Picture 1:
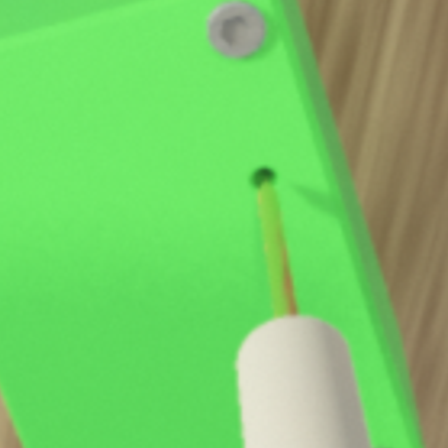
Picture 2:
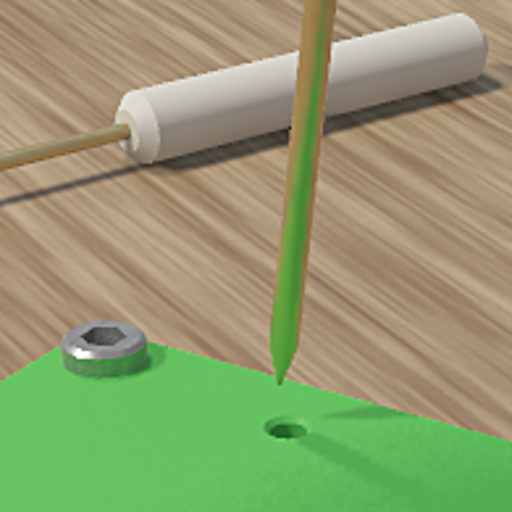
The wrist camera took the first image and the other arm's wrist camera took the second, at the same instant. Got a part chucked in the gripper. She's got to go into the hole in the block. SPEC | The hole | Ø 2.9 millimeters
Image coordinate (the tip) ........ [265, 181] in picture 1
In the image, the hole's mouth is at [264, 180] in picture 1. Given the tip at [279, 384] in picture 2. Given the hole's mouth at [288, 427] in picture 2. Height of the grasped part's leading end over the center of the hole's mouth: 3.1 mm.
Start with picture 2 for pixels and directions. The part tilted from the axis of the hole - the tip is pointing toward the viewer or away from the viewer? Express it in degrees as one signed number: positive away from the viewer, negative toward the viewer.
1
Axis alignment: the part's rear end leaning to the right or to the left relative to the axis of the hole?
Right
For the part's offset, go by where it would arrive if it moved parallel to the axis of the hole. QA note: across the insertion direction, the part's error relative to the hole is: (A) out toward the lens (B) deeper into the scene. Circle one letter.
B
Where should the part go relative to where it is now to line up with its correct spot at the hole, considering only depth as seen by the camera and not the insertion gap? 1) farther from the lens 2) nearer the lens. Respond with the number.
2
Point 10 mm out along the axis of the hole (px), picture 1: [265, 214]
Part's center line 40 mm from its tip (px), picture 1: [297, 380]
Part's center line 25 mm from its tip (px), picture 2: [312, 75]
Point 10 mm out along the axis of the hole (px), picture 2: [288, 305]
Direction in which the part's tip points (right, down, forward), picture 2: [-0.13, 0.92, 0.36]
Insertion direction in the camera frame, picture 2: [-0.04, 0.94, 0.34]
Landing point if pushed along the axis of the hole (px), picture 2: [279, 421]
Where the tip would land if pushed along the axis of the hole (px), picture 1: [265, 171]
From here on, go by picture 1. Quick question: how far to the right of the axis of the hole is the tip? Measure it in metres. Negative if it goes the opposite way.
0.0001
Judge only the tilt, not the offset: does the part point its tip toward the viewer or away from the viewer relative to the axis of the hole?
Toward
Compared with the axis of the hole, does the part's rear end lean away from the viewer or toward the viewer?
Away
